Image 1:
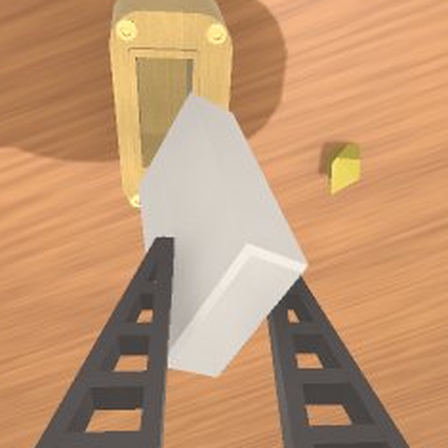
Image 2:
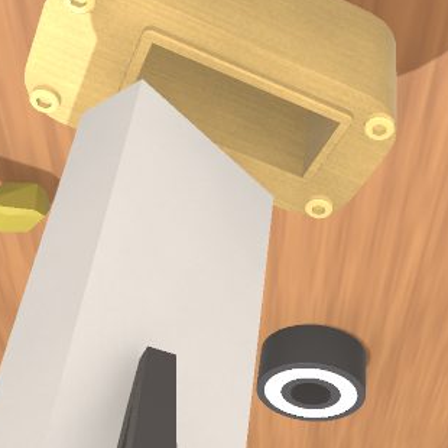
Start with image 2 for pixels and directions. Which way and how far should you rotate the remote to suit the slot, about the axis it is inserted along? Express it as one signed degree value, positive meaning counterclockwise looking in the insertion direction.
+28°
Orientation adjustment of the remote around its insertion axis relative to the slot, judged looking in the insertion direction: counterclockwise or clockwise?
counterclockwise
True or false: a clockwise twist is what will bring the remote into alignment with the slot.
False
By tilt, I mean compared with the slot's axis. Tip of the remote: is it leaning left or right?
Left.
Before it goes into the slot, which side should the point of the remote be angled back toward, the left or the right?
It should be angled back toward the right.
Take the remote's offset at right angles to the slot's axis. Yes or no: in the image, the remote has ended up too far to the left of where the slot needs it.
Yes
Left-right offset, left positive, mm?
7.8 mm
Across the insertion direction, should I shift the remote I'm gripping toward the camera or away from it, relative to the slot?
I should shift it toward the camera.
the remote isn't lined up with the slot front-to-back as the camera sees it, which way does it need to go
forward, toward the camera
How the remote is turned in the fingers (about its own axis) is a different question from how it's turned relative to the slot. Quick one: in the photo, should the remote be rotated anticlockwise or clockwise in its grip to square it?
It should be rotated anticlockwise in its grip.
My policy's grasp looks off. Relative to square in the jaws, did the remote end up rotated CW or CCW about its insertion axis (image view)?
CW
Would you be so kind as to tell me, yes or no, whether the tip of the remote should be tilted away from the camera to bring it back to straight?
Yes
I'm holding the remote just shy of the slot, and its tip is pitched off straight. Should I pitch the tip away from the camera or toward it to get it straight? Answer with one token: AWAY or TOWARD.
AWAY
